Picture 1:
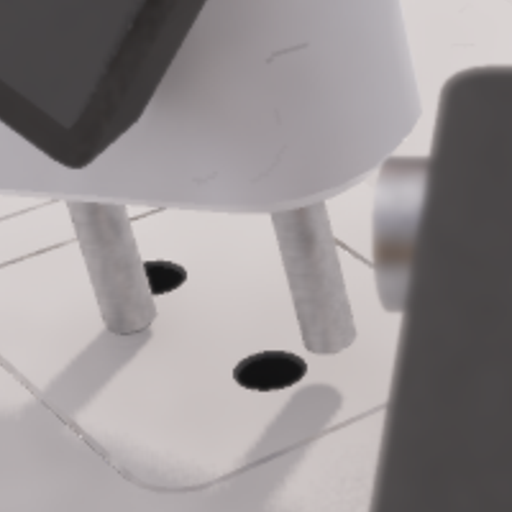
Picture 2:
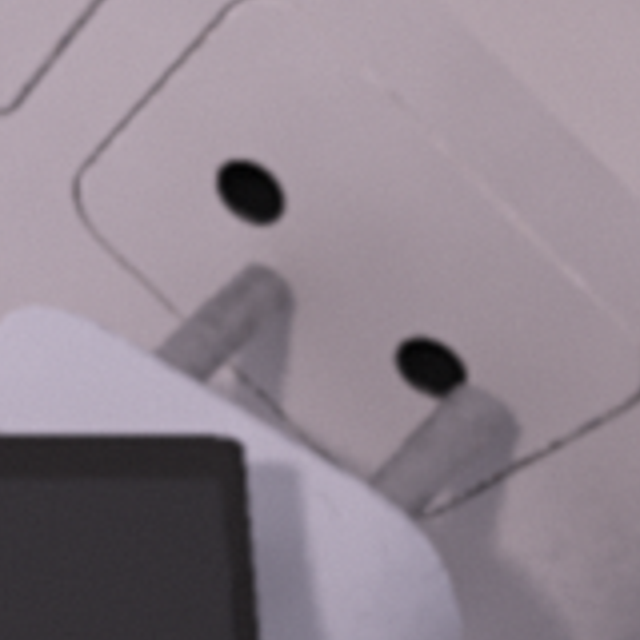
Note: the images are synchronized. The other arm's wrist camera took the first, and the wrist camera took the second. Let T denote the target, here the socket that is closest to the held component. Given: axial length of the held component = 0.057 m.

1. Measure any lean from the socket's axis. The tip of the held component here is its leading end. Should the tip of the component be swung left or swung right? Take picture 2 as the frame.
It should be swung left.
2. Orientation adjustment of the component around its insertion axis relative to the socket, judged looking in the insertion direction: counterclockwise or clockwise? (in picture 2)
clockwise
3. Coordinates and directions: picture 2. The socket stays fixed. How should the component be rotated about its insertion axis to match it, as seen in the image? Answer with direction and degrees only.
clockwise 29 degrees
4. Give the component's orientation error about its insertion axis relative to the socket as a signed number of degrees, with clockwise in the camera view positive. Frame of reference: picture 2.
-29°
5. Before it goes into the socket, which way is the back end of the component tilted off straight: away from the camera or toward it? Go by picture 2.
The back end is tilted 5° away from the camera.
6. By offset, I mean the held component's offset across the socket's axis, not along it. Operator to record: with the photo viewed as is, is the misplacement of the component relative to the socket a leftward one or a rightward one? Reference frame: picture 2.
Rightward
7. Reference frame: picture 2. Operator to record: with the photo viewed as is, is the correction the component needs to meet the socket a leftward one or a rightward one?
Leftward
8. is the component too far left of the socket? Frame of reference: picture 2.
no
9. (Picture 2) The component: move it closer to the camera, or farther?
Closer
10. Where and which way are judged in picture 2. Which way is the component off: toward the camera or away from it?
Away from the camera, 1.6 mm.
